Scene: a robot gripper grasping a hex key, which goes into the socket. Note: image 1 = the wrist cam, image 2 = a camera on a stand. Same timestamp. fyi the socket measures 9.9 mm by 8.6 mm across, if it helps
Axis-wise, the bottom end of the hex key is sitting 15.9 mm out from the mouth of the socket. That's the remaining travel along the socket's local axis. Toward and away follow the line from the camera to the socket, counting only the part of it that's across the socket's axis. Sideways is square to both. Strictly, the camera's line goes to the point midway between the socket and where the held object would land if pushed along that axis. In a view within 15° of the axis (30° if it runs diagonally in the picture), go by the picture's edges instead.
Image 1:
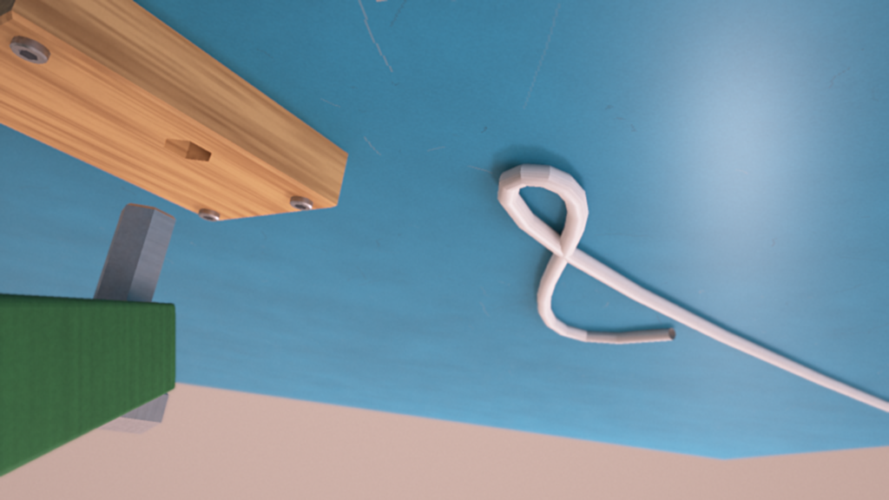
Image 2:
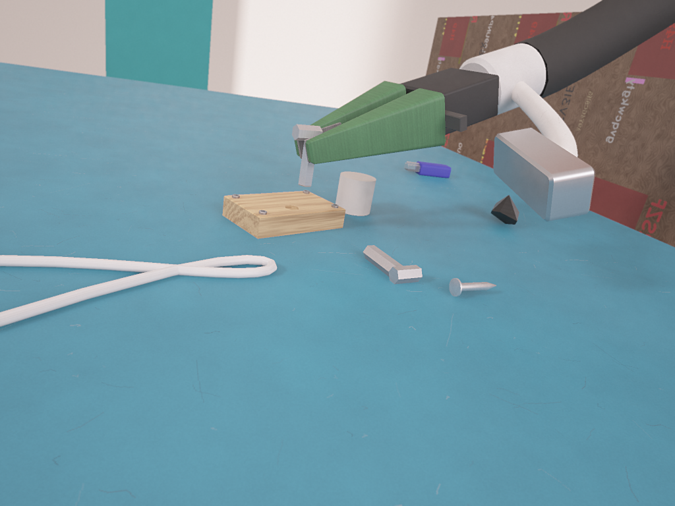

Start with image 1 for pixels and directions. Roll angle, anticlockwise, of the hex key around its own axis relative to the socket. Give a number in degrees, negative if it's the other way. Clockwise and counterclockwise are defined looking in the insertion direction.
-8

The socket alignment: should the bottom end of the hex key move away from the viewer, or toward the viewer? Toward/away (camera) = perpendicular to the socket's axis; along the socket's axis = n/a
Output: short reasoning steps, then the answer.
Image 1: tip at (149, 212), socket at (187, 150)
Image 2: tip at (304, 185), socket at (291, 207)
Let g be the gap along the axis, d the offset away from image 1's camera, and s the offset to the right in image 1
s ≈ -3.0 mm
In image 1 it looks 12.7 mm out along the axis: 0.93 g + 0.37 d = 12.7
In image 2 it looks 6.3 mm across the axis (right is positive): -0.92 d - 0.39 s = 6.3
Solving: g = 15.9 mm, d = -5.6 mm
Final answer: Away
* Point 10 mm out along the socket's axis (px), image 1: (173, 196)
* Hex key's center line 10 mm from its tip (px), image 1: (133, 265)
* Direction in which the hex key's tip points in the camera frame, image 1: [0.14, -0.94, 0.31]
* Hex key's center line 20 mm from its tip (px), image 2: (309, 154)
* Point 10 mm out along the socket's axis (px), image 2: (293, 192)
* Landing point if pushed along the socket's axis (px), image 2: (301, 208)
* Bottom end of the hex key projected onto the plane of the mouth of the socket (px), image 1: (174, 134)

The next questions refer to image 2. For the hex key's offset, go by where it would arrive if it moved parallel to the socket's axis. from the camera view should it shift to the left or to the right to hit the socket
to the left

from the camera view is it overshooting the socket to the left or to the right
to the right
